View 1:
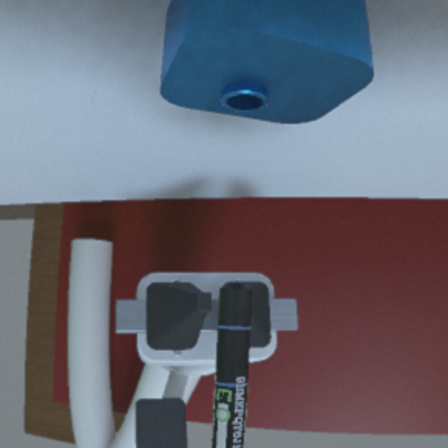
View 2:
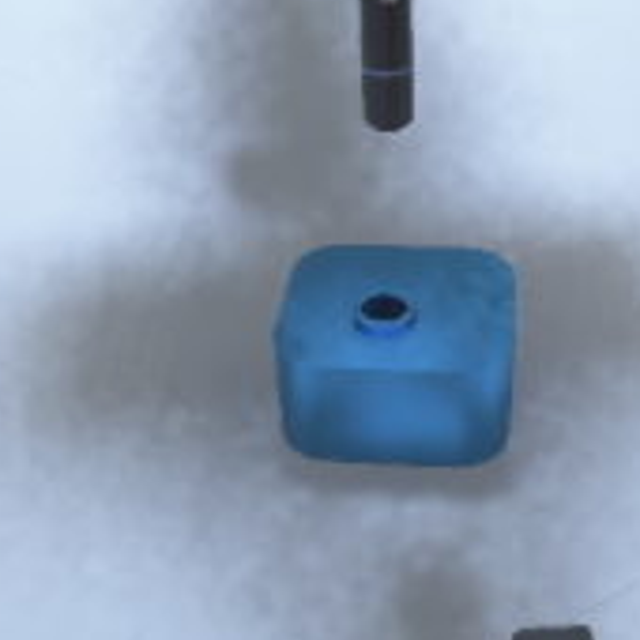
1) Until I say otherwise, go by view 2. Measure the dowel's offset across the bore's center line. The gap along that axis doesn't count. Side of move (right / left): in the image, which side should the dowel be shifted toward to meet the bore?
Left
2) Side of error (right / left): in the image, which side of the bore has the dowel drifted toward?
Right
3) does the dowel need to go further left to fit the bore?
yes
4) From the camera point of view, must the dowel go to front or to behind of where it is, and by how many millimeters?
To behind, 9.8 mm
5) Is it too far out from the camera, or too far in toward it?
Too far in toward the camera, 9.8 mm.
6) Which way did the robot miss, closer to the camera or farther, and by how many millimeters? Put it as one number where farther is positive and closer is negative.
-9.8 mm
